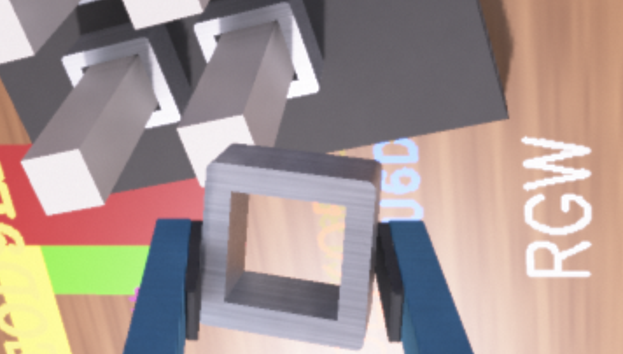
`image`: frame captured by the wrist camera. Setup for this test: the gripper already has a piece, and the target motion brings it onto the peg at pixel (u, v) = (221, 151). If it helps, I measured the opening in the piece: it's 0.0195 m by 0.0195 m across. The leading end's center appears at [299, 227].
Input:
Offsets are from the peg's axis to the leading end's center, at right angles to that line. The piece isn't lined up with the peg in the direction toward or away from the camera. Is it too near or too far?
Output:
Too near
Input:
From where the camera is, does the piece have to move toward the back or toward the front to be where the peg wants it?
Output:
back
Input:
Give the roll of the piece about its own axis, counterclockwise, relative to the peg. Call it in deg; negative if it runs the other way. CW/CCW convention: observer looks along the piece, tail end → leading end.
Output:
-18.8
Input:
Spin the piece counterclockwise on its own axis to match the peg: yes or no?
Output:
yes
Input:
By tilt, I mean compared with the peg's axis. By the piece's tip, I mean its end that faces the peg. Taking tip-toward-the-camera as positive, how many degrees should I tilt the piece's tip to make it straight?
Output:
18.5 degrees
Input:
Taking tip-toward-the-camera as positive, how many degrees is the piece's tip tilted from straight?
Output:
-18.5 degrees
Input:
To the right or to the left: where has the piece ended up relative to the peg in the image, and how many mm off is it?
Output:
To the right, 19.7 mm
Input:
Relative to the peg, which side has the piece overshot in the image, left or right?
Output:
Right
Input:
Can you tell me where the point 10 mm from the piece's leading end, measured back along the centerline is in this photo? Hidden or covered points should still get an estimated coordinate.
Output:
[289, 244]
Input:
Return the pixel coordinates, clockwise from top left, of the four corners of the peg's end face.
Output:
[176, 128], [242, 114], [265, 174], [201, 186]
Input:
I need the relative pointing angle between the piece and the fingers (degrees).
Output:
21.1
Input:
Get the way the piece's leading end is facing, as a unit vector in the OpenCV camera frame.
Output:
[0.25, -0.07, 0.97]
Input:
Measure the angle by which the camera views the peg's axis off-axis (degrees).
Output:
35.5
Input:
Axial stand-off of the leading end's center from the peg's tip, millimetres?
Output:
39.5 mm
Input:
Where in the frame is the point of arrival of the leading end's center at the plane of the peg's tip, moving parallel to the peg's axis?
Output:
[321, 116]
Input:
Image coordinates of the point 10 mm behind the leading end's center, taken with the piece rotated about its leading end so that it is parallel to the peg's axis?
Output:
[291, 262]
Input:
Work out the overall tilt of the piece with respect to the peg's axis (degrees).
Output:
19.9
